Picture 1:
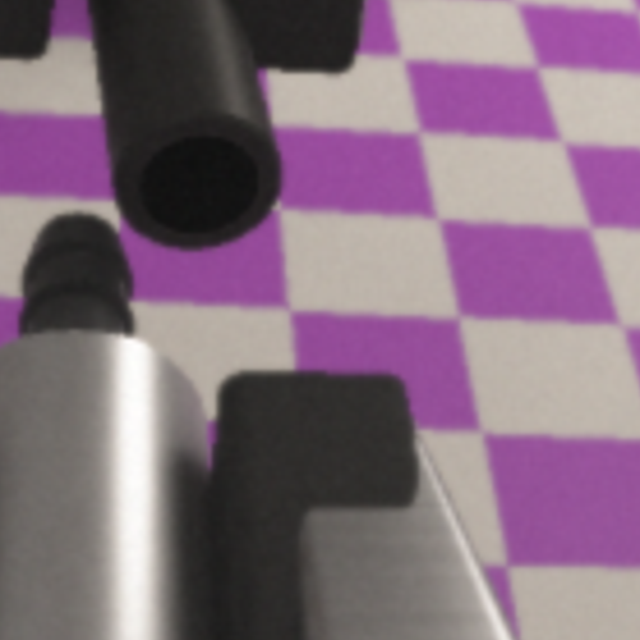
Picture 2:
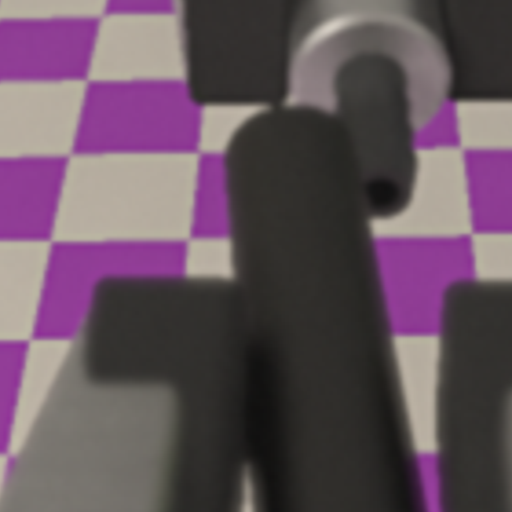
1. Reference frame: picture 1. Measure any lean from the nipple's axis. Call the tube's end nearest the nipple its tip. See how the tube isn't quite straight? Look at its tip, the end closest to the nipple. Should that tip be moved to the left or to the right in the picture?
Left

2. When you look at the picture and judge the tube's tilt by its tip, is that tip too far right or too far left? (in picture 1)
The tip is too far right.

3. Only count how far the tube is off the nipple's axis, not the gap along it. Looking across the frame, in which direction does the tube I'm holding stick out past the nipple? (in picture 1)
To the right.

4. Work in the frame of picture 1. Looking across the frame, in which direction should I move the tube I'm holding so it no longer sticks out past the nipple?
To the left.

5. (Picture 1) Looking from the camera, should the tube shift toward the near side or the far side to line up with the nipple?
Far side
